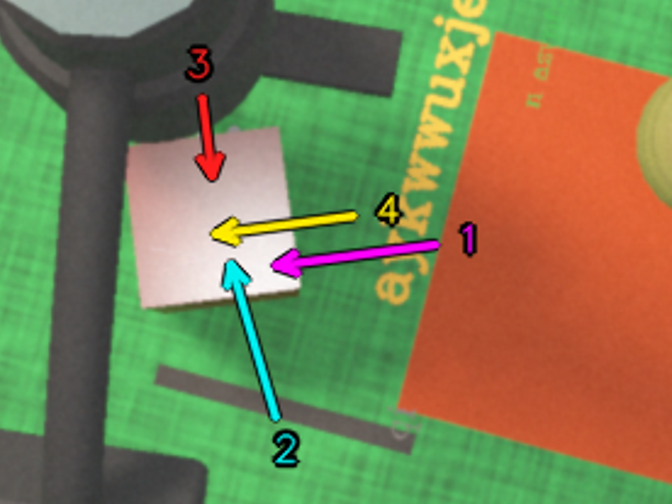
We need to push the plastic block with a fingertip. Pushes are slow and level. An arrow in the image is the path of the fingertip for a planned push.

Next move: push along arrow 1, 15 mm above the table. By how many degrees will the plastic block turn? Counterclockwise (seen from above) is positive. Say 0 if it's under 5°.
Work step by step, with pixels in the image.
The push goes from (435, 244) to (276, 265).
In the image, it goes mostly left.
The center of mass is at (217, 226). Projected to the push's height, it's at (220, 231).
The push's line passes below the center of mass.
Pushing left, below the center of mass, turns it clockwise.
Answer: -20
